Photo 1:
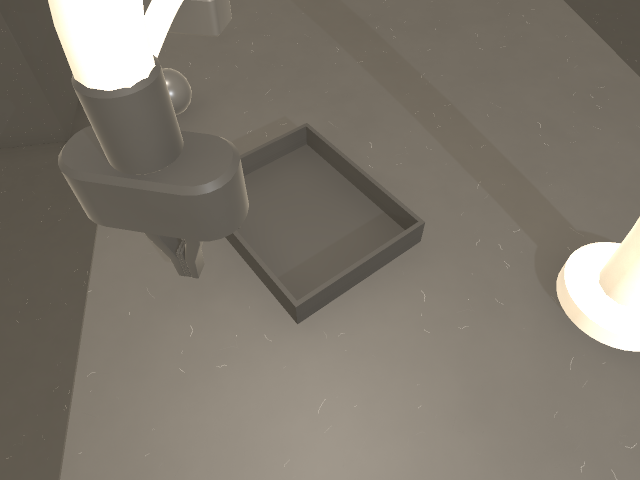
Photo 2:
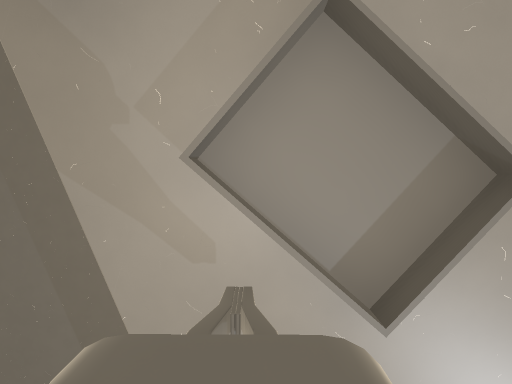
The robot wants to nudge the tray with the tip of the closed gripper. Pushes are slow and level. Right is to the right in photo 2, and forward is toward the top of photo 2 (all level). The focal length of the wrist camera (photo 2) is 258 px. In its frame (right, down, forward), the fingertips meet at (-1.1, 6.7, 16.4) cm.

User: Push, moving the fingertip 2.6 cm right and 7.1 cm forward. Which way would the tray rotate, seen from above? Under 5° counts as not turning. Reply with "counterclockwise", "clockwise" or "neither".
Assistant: clockwise

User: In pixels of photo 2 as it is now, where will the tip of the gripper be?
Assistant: (281, 185)

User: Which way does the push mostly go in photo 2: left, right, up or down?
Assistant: up

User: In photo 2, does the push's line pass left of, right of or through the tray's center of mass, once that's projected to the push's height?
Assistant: Left of it
